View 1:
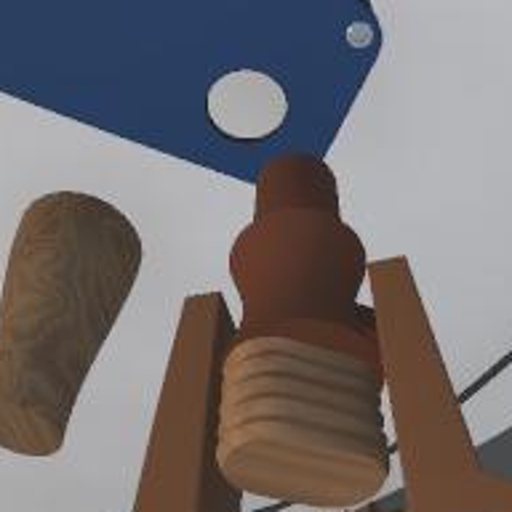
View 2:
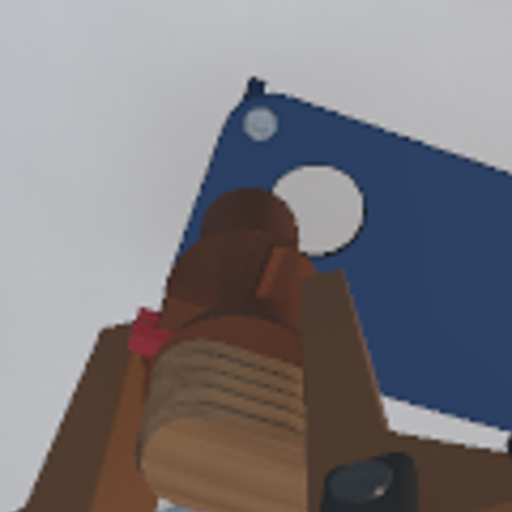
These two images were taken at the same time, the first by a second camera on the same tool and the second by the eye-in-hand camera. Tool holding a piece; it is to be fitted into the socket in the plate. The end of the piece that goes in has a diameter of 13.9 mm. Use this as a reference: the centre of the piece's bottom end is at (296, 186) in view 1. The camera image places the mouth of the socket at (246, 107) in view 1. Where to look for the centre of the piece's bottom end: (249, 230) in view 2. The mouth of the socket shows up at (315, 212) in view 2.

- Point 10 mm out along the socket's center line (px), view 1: (243, 132)
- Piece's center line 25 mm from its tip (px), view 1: (298, 275)
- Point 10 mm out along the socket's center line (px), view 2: (316, 232)
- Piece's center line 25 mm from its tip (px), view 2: (243, 309)
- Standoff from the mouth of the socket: 20.6 mm
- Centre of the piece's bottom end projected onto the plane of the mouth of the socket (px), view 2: (255, 187)
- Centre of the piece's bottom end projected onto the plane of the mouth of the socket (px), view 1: (294, 128)
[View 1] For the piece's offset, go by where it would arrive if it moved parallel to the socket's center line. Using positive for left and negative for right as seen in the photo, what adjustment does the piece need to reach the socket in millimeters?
+9.7 mm
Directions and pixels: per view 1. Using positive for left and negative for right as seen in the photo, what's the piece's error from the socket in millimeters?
-9.7 mm
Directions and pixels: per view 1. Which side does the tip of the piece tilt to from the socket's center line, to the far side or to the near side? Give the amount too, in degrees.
4° to the far side
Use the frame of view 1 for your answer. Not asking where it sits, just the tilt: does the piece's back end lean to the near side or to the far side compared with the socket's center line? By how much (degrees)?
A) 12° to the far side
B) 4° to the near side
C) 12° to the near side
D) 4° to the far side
B
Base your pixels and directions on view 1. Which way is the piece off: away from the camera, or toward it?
away
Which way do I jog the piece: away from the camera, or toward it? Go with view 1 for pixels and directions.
toward
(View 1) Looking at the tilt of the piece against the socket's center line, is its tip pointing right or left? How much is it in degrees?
1° right
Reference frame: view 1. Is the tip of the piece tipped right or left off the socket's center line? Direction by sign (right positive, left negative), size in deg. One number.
1
